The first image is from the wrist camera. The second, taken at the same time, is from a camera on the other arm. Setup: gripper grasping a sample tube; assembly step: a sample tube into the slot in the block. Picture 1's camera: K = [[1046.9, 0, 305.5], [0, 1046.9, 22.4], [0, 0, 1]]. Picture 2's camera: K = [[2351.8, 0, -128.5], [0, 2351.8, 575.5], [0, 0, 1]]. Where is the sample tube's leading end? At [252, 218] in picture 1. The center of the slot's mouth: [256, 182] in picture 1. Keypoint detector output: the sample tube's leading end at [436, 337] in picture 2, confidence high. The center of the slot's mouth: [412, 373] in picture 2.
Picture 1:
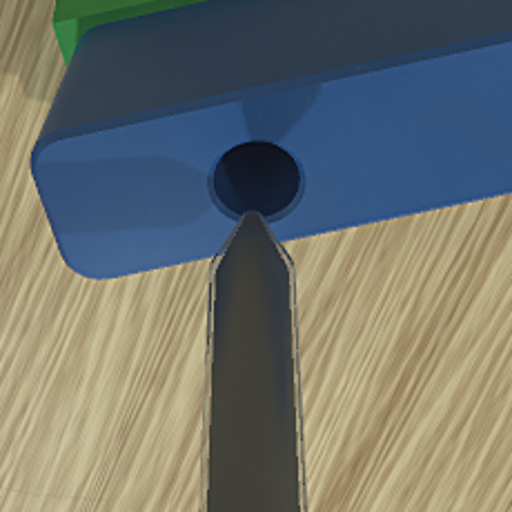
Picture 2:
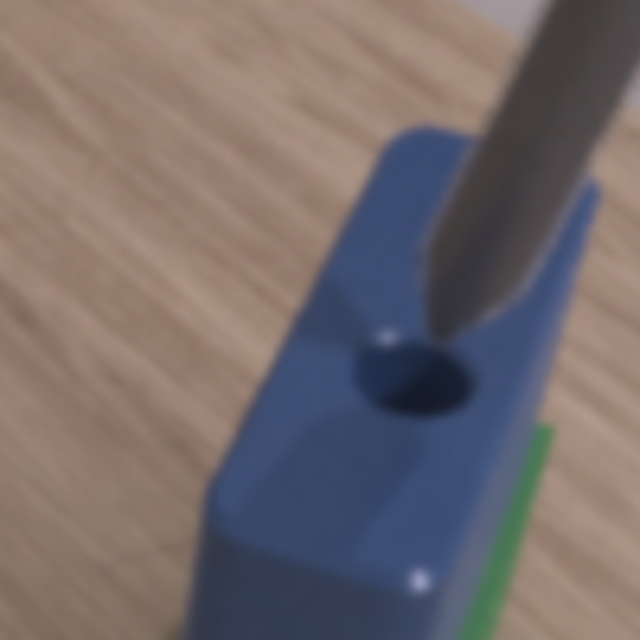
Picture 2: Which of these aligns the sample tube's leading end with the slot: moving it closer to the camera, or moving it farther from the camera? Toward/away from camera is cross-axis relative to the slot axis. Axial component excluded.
farther
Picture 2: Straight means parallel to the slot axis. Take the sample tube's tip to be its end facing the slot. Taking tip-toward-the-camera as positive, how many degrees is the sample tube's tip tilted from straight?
-4 degrees
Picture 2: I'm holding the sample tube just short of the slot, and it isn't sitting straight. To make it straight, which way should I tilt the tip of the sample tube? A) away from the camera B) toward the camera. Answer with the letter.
B
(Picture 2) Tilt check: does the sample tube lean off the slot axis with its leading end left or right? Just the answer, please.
left
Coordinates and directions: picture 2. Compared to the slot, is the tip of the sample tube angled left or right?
Left.
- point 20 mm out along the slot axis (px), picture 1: [256, 244]
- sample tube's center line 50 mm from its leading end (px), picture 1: [253, 475]
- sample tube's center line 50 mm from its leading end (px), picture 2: [594, 35]
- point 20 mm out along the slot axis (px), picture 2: [439, 253]
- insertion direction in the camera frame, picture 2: [-0.01, 0.70, 0.71]
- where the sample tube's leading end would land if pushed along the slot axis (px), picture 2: [425, 384]
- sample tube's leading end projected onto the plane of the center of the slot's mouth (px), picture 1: [252, 194]
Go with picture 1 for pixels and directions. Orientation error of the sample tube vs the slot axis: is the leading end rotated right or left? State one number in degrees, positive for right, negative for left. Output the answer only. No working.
0
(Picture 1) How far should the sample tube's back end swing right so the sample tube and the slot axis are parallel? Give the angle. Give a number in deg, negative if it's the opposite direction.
0
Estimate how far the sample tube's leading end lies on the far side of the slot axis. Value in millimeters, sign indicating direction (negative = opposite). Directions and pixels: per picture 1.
2
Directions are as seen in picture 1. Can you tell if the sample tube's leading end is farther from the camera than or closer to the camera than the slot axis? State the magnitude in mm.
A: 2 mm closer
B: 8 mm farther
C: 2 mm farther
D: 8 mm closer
C
